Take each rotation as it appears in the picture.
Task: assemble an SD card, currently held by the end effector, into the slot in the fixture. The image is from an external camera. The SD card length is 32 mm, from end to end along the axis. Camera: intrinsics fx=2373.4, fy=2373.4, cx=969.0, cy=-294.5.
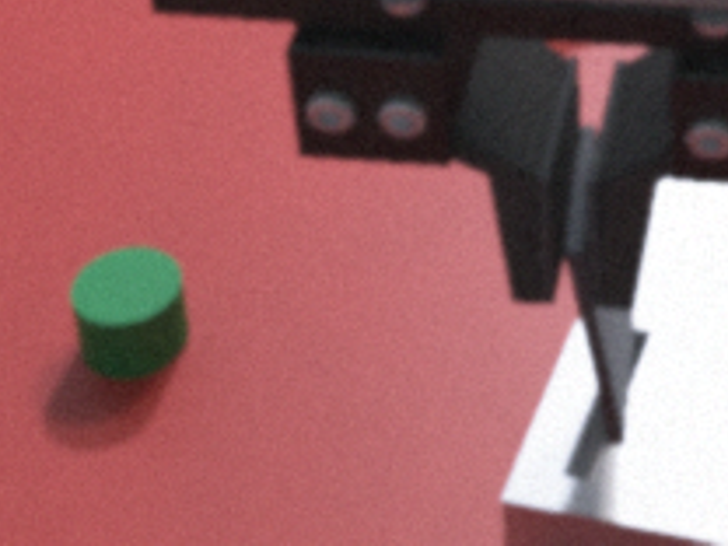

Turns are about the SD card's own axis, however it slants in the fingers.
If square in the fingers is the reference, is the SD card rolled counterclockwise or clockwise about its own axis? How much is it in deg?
6° counterclockwise

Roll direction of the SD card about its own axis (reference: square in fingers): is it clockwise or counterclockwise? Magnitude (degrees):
6° counterclockwise
